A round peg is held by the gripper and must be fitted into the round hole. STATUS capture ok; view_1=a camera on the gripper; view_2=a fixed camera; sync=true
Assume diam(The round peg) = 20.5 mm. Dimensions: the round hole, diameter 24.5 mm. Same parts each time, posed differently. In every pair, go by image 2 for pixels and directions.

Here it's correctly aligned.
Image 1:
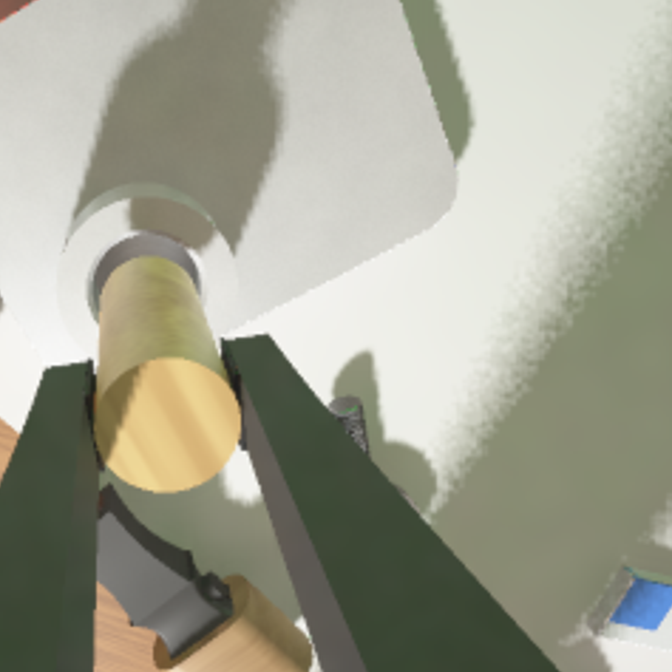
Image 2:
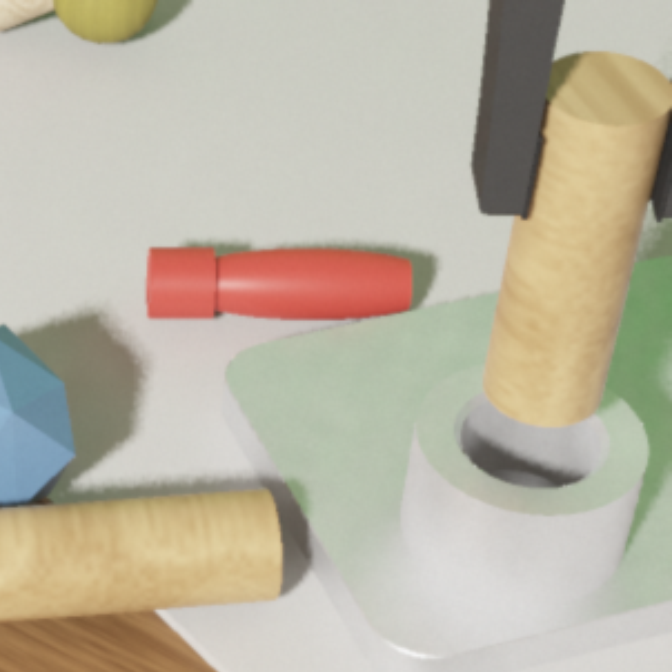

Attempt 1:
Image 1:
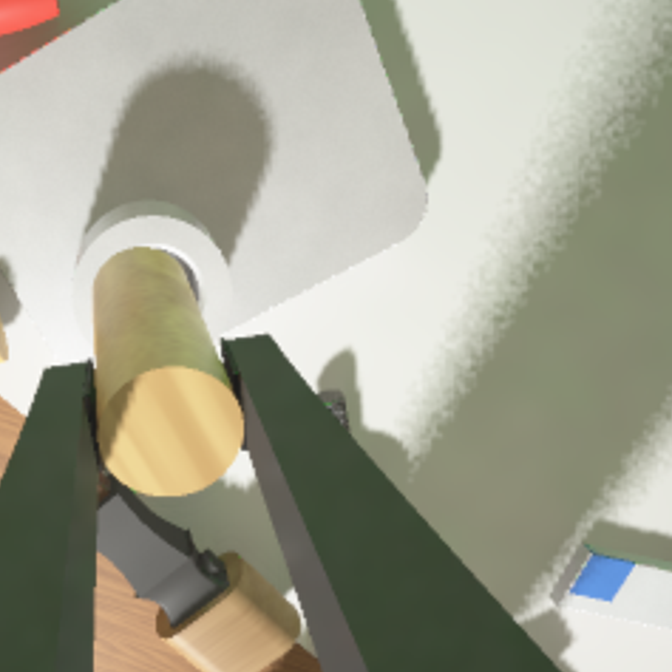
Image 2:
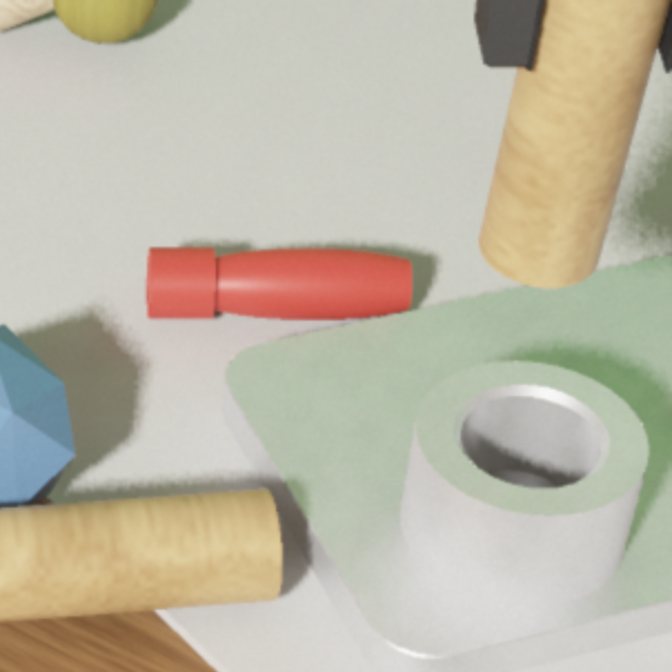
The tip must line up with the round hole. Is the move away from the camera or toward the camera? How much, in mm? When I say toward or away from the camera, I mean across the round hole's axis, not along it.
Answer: Toward, 10 mm
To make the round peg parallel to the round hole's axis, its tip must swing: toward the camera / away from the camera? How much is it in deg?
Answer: Toward, 2.0°
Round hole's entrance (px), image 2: [531, 435]
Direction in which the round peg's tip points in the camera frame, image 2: [-0.01, 0.68, 0.73]

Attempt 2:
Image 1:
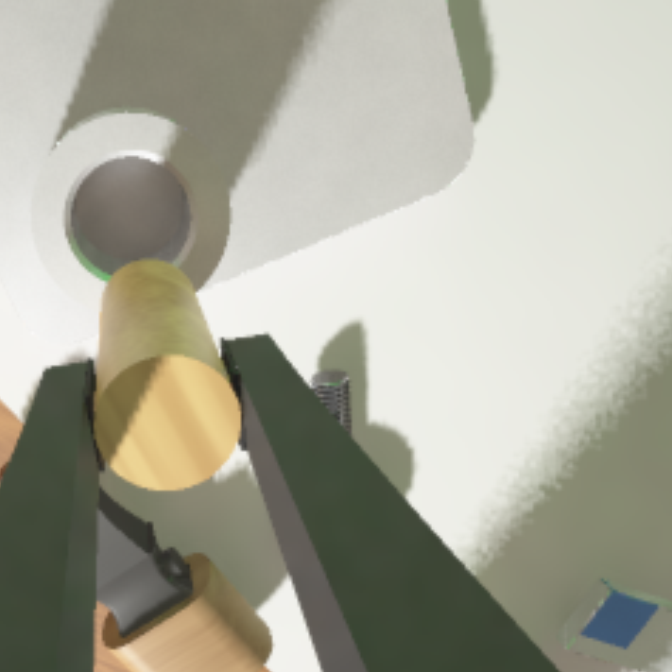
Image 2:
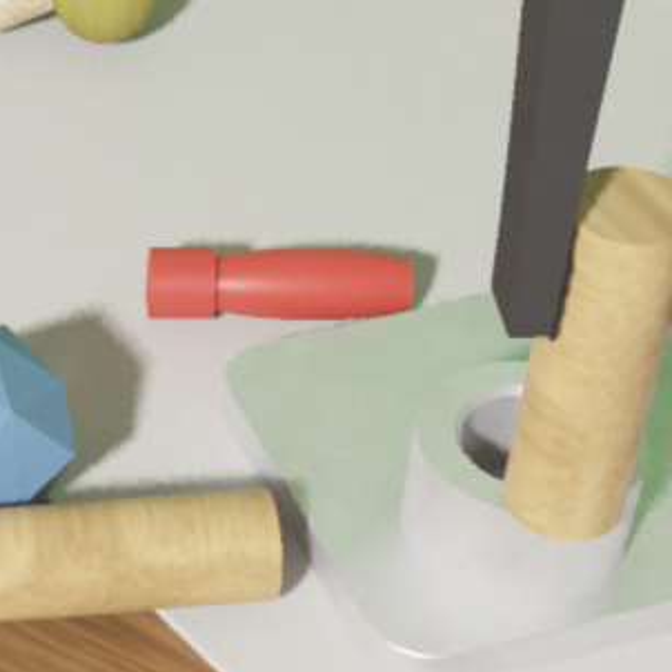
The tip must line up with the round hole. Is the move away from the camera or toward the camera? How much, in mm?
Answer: Away, 16 mm
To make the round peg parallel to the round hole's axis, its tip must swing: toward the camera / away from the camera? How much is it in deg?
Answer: Away, 0.9°
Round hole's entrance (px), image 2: [531, 435]
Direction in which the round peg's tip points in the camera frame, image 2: [0.01, 0.72, 0.69]

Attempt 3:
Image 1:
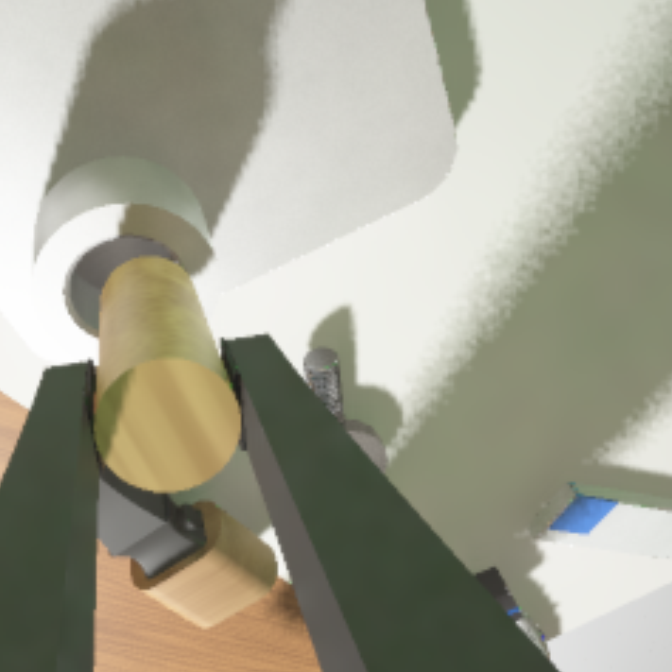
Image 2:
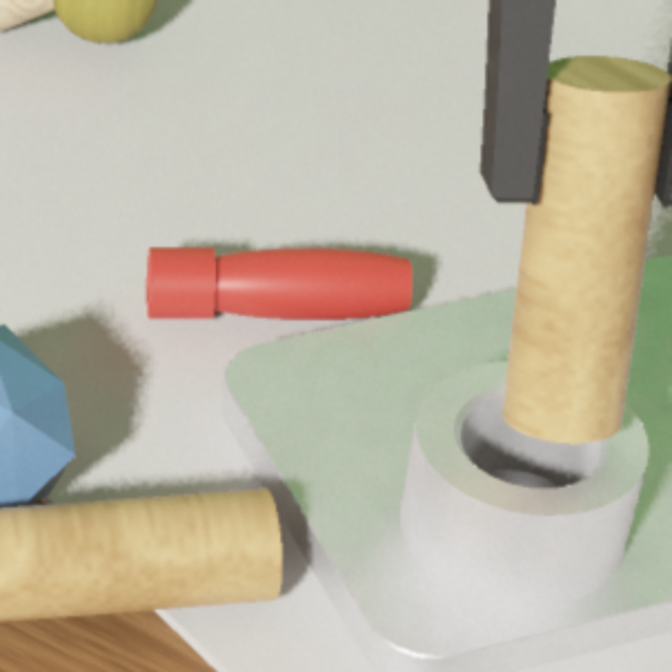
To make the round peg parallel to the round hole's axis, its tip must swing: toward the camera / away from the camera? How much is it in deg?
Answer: Away, 16.4°
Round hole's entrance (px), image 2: [531, 435]
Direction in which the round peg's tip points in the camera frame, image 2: [0.00, 0.89, 0.46]

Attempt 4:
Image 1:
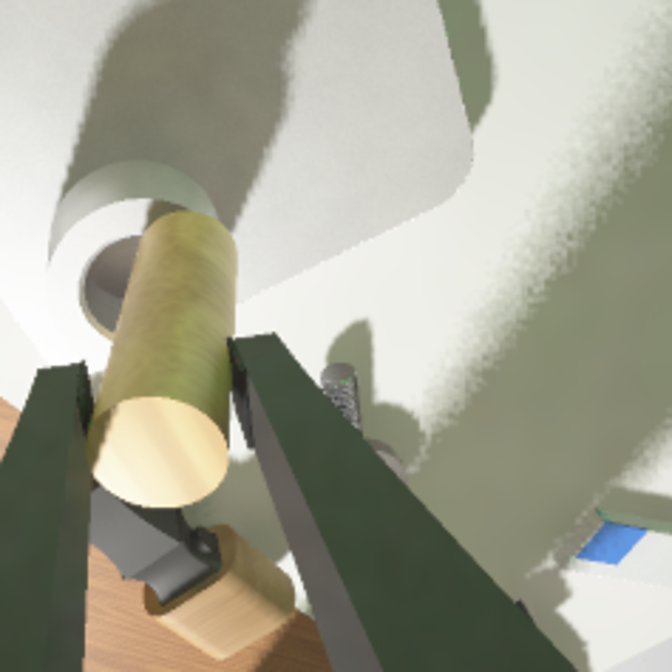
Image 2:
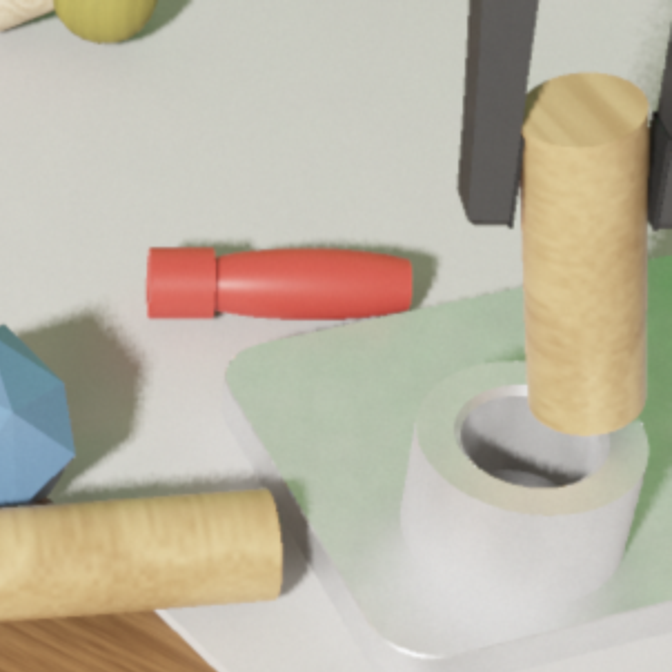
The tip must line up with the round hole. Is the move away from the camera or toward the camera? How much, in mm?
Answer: Toward, 10 mm
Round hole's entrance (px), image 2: [531, 435]
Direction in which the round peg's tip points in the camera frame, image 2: [0.19, 0.71, 0.68]
